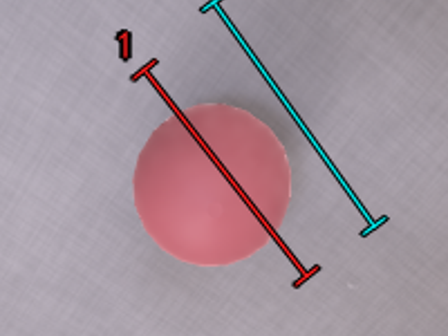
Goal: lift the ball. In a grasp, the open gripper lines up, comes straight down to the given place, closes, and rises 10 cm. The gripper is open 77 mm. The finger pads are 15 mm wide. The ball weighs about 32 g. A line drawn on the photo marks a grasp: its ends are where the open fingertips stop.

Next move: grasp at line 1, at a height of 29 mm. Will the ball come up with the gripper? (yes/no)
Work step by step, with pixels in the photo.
Open fingertips: (144, 69) and (306, 276)
Way in: clear.
The fingers overlap it by 18 mm from their tips.
Width at the pads: 44 mm
Once gripped, the pads press on it about 10° from head-on.
Weight: about 32 g
Center of mass: (211, 187), 6 mm horizontally from the middle of where it's gripped
The pads can hold that.
Answer: yes
